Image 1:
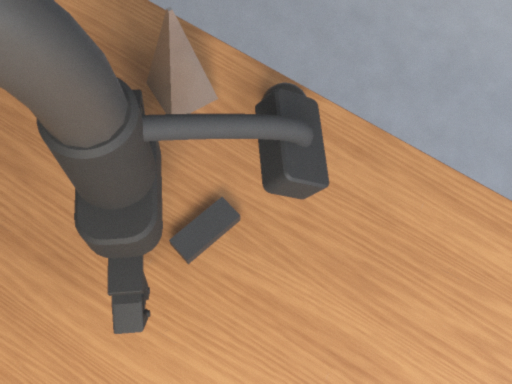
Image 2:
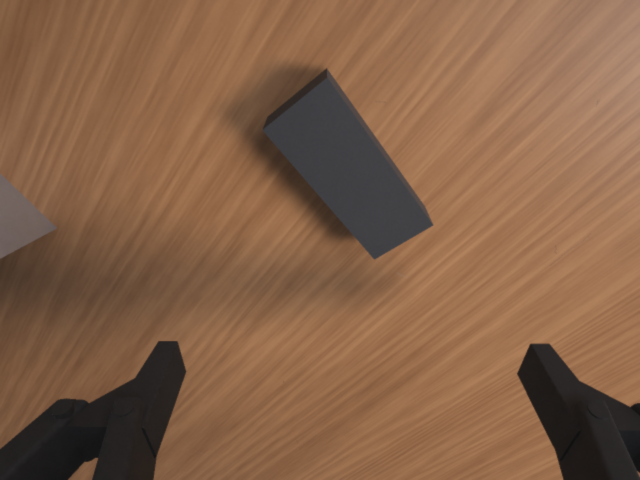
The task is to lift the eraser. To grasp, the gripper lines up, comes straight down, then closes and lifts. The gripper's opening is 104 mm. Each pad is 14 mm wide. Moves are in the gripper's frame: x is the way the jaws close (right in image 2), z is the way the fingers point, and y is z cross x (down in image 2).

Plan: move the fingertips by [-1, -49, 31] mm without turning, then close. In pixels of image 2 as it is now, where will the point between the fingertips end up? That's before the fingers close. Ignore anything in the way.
[352, 166]

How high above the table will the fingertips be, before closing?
5 mm

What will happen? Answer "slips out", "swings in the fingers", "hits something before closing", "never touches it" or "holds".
holds
